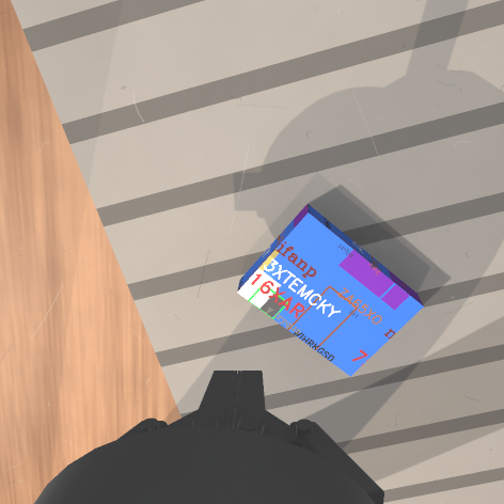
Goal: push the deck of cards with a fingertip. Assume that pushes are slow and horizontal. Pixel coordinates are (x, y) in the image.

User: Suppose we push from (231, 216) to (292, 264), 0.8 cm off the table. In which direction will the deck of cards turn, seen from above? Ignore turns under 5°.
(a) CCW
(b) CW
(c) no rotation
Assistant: c
